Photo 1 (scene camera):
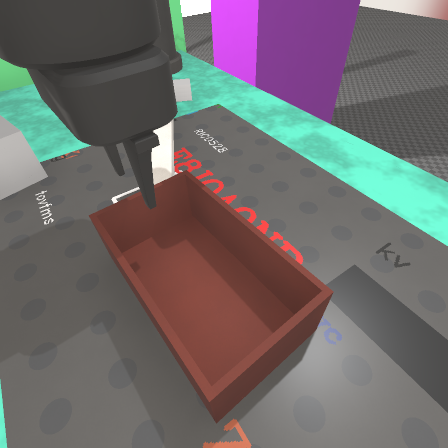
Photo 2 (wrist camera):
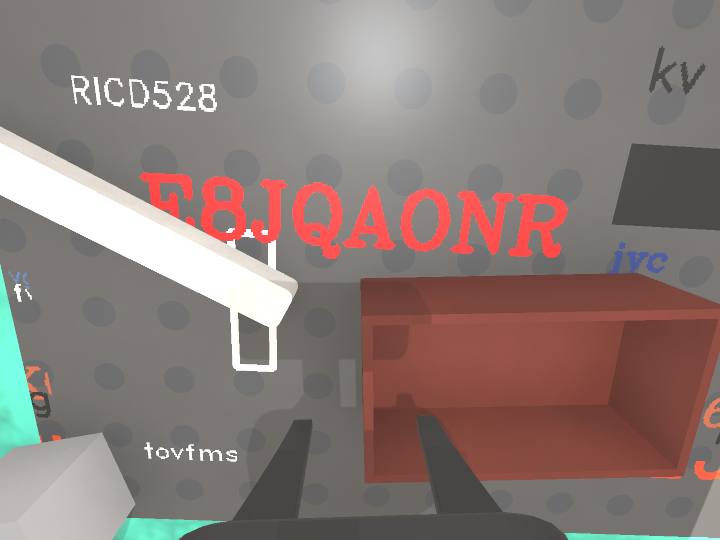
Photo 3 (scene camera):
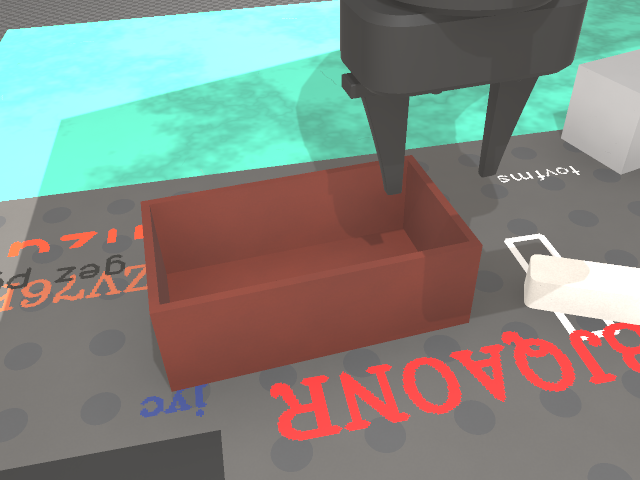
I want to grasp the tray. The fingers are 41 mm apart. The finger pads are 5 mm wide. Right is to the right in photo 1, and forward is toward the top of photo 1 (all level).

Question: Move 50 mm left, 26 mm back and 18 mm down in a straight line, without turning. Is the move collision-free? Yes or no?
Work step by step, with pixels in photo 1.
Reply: Path of the gripper's tip: [134, 188] to [61, 234]
Height above the table: 51 mm to 34 mm
After 31 mm, a finger hits the tray at [102, 225].
Answer: No
